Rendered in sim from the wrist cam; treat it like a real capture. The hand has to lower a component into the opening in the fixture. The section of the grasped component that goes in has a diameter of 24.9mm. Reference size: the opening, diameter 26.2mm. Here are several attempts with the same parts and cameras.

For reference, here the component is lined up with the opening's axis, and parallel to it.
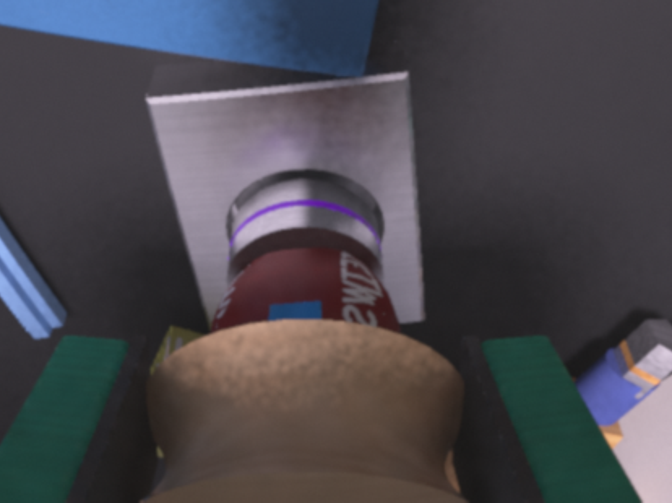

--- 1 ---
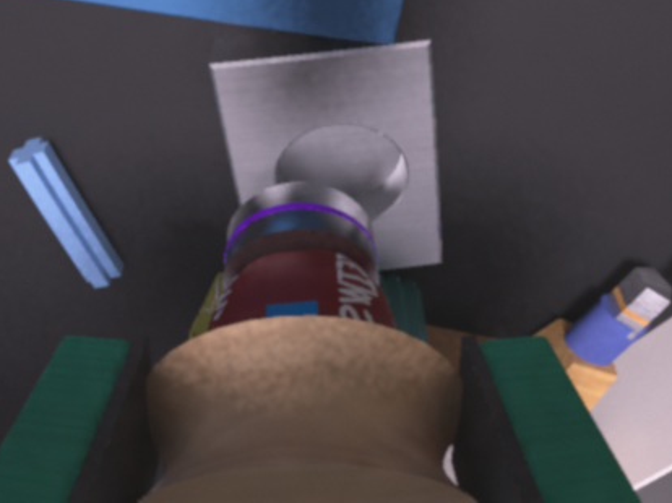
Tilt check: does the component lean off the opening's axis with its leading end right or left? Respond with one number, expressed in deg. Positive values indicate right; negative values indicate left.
-1

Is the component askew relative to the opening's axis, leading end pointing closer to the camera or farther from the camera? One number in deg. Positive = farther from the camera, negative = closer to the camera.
2

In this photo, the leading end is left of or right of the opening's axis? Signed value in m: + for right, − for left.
-0.0079

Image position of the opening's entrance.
(341, 179)

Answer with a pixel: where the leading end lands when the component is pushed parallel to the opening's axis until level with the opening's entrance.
(300, 154)

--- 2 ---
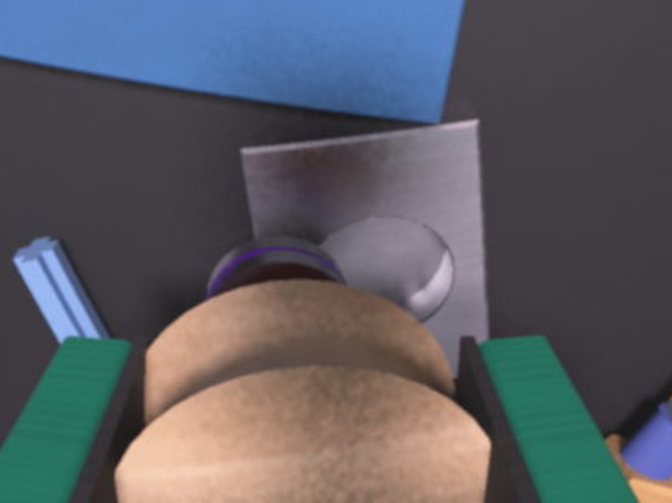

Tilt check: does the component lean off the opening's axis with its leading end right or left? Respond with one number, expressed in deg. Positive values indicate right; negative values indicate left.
-5

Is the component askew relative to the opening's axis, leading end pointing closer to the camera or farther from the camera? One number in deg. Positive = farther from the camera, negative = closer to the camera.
8

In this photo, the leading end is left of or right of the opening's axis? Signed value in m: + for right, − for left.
-0.0189

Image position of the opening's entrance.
(381, 278)

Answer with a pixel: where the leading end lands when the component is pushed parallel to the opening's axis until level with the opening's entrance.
(277, 282)

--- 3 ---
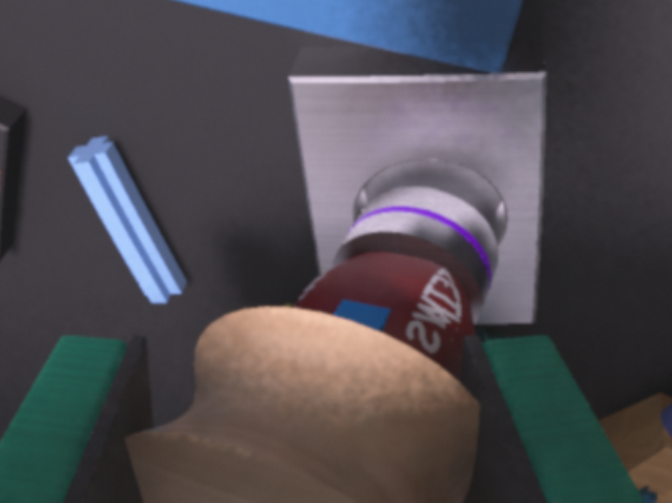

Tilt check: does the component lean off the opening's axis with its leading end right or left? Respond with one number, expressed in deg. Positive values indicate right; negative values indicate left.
12

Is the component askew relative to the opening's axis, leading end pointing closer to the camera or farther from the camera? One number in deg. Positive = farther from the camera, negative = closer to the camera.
0

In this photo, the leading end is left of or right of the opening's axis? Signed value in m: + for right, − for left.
0.0002

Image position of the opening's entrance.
(429, 220)

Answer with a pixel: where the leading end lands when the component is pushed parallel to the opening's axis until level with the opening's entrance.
(430, 220)

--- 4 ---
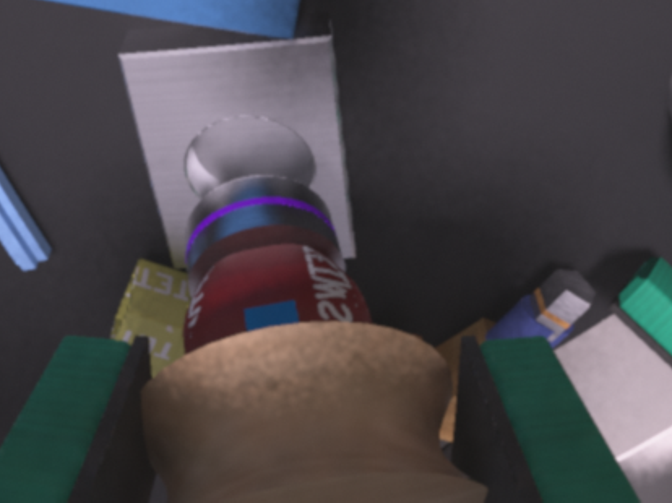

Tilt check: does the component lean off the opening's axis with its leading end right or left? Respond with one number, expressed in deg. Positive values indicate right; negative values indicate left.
-9

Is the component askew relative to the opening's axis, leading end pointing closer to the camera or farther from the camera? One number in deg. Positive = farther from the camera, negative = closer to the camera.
-1

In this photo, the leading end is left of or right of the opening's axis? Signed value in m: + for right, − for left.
0.0024

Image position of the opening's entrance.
(249, 170)

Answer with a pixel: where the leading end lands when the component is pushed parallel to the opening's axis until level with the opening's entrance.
(264, 133)

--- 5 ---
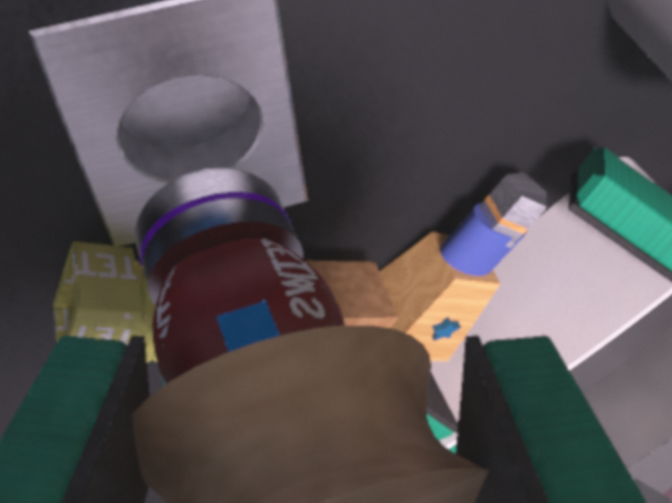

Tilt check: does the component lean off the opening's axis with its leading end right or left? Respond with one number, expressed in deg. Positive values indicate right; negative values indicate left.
-4

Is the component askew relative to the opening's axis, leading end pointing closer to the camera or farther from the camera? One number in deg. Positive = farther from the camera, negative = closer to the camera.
2

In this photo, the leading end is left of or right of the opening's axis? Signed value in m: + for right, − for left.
-0.0006

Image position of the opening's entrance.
(190, 132)

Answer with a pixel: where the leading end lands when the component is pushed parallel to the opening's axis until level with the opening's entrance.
(189, 141)

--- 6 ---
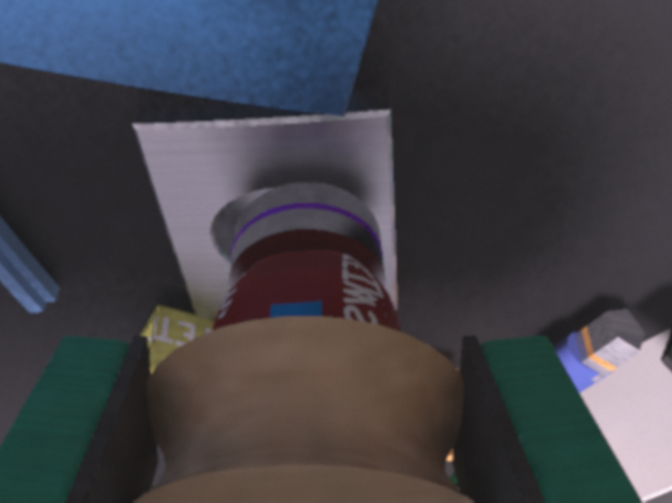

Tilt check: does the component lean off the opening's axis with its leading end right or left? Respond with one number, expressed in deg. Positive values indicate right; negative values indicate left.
0

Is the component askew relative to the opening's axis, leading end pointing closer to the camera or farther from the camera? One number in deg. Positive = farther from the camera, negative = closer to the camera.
11

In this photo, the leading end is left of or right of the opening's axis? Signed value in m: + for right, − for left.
0.0037

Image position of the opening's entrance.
(286, 237)

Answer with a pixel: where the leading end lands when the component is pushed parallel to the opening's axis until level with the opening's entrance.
(307, 218)

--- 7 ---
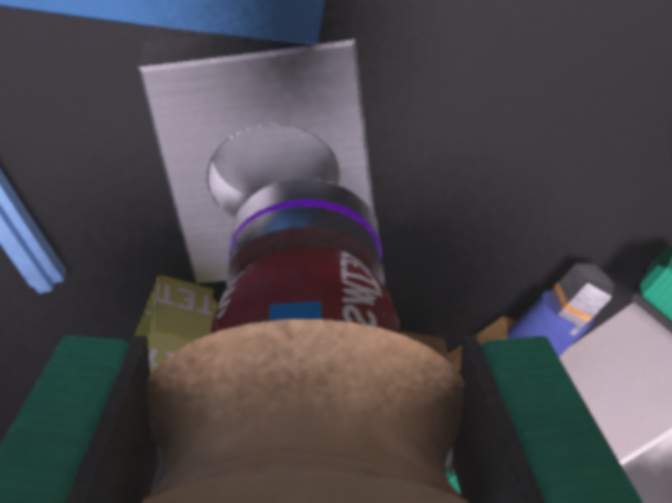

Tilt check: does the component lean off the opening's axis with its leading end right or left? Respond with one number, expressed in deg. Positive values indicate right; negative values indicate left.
3

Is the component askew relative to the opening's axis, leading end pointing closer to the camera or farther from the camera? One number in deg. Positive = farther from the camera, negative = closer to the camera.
-1

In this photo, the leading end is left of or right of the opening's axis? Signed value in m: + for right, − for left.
0.0052

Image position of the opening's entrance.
(273, 179)

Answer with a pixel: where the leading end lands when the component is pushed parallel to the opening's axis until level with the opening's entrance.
(297, 145)
